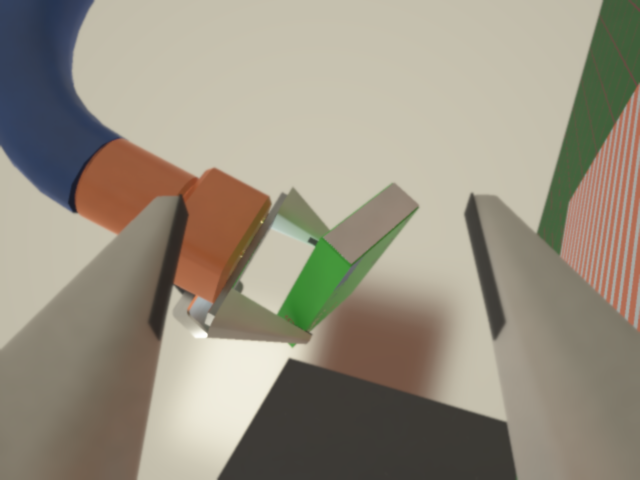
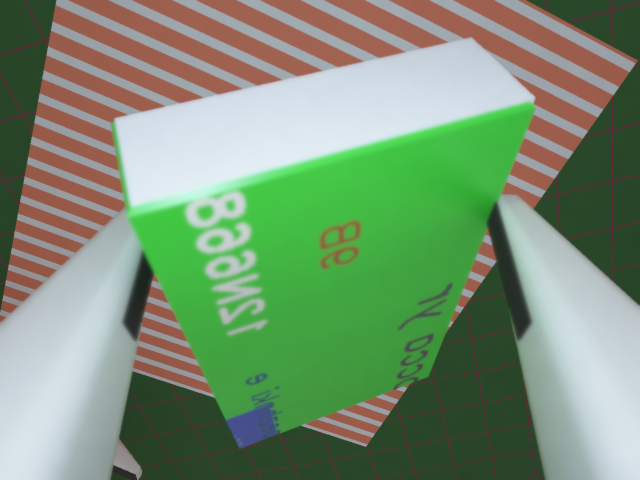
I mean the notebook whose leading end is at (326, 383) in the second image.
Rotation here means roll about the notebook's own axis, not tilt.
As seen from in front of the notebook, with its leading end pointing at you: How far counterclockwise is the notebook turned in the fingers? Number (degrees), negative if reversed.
-21

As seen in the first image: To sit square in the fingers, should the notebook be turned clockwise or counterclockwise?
counterclockwise

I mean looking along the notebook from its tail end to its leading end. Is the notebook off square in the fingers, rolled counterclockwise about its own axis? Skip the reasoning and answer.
yes
